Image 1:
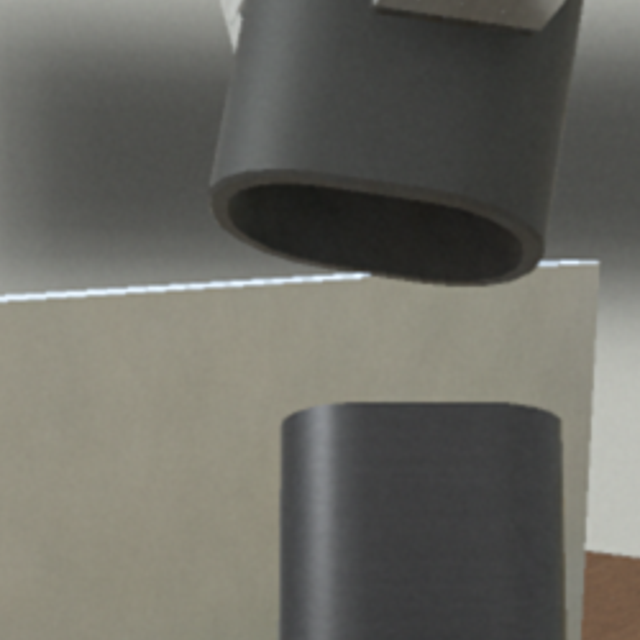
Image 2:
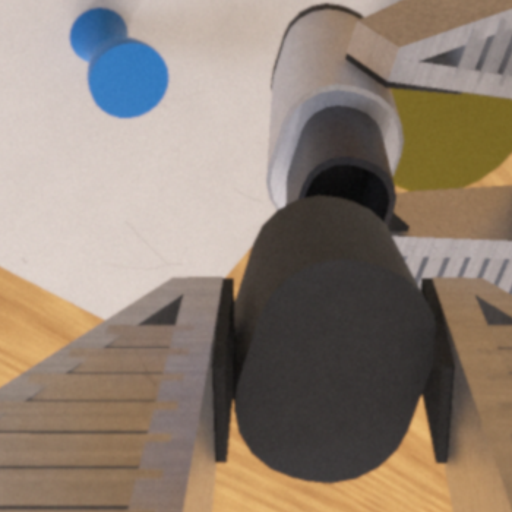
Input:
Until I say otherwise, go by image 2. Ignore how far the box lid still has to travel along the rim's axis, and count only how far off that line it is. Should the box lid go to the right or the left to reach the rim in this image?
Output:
The right
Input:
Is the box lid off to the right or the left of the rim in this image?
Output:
The left
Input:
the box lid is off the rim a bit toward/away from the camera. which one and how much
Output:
away, 1.6 mm
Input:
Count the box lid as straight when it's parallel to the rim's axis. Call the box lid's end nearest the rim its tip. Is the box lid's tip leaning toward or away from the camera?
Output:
It's leaning away from the camera.
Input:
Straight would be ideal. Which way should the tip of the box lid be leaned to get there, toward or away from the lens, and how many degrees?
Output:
Toward the lens, 8°
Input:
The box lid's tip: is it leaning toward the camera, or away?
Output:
away
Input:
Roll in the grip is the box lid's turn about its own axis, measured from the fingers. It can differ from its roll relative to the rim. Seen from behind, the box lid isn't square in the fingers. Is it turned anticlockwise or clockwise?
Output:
clockwise
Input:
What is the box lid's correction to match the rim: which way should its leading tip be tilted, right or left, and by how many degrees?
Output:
Right, 4 degrees
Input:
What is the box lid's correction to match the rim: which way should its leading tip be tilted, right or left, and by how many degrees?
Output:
Right, 4 degrees
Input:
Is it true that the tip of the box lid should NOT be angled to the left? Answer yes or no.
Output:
yes
